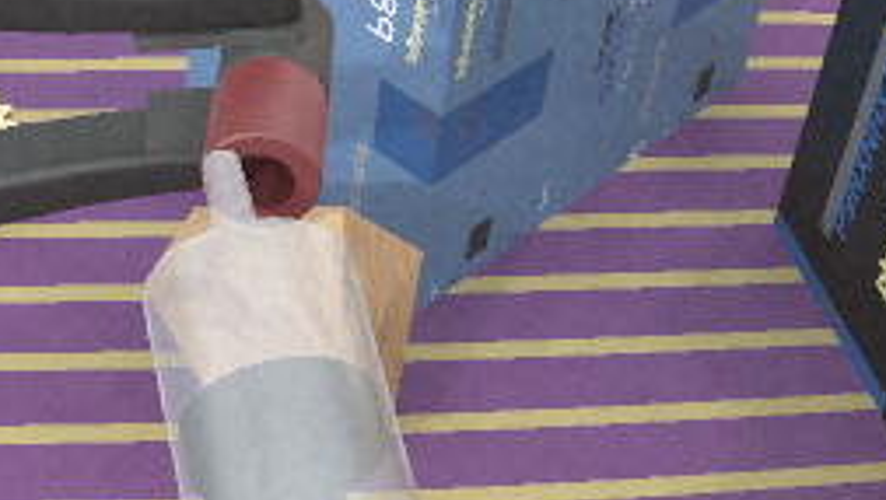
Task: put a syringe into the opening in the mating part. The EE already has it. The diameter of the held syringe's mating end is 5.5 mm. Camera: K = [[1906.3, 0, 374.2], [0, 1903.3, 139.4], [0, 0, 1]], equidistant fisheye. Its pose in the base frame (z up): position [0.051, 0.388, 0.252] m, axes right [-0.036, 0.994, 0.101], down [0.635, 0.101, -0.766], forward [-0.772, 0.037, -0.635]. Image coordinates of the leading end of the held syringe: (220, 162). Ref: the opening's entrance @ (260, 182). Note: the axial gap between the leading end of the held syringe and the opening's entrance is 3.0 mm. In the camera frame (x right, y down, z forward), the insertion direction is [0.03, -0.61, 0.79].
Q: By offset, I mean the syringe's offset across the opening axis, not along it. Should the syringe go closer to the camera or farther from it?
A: Farther
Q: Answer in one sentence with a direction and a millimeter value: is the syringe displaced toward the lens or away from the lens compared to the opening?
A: It is displaced 4.6 mm toward the lens.
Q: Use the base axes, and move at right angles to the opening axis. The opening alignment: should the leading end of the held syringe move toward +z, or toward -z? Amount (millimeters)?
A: -z, 4.9 mm
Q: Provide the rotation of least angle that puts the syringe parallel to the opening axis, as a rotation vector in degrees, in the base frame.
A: [1, -12, -16]
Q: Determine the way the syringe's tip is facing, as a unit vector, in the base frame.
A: [-0.95, -0.28, 0.17]
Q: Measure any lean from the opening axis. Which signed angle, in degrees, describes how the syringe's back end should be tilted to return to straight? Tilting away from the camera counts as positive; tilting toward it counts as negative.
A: -11°
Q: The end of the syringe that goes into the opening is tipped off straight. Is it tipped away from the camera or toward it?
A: toward
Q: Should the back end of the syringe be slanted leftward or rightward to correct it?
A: It should be slanted leftward.
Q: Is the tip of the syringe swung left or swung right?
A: It's swung left.
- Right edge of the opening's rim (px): (295, 187)
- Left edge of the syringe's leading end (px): (201, 163)
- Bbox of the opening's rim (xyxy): [225, 155, 295, 209]
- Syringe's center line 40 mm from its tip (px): (289, 458)
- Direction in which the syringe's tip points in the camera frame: [-0.22, -0.76, 0.61]
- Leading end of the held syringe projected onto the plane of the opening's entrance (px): (222, 146)
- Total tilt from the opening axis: 20 degrees
